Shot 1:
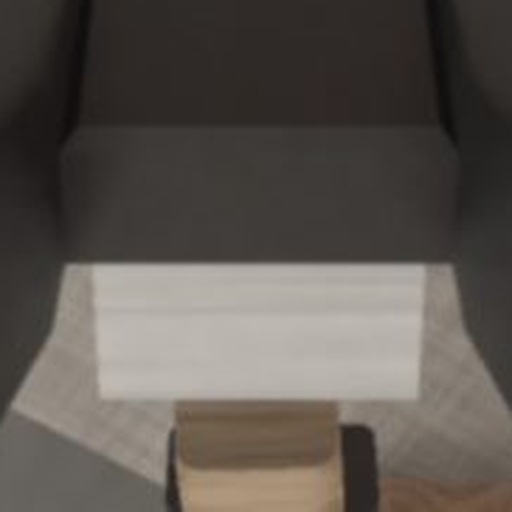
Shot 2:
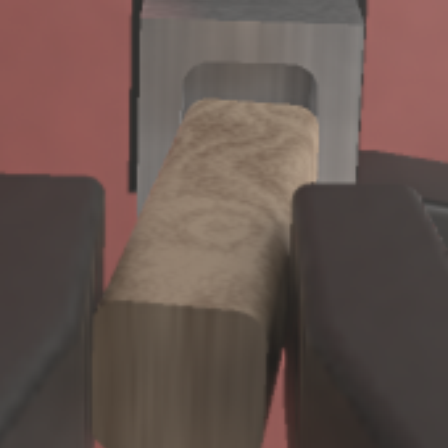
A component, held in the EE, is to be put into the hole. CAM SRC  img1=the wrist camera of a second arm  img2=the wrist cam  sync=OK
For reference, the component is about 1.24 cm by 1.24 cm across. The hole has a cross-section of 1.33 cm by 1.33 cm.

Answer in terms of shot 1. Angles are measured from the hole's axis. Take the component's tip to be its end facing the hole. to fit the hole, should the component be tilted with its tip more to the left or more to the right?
right
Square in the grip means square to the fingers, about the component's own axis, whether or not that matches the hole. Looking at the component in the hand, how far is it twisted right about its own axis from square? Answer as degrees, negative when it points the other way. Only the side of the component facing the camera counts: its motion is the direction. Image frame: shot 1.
0
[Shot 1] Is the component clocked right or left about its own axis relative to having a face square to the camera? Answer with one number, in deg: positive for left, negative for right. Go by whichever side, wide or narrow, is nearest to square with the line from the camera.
4
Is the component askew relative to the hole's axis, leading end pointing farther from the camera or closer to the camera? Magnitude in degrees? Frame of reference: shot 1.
8° closer
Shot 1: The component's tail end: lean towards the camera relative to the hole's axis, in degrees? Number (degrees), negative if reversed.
-8
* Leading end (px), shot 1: [256, 396]
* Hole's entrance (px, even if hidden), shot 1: [258, 283]
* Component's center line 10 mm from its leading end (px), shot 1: [263, 472]
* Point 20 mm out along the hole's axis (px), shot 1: [258, 474]
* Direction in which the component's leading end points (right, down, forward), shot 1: [-0.05, -0.80, -0.60]
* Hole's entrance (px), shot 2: [248, 127]
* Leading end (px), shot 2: [250, 165]
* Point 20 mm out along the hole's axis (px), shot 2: [252, 198]
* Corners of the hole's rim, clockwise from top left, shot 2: [182, 60], [319, 64], [313, 193], [179, 189]
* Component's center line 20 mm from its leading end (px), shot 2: [219, 257]
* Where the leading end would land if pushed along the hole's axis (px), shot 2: [248, 126]
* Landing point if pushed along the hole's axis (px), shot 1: [256, 283]
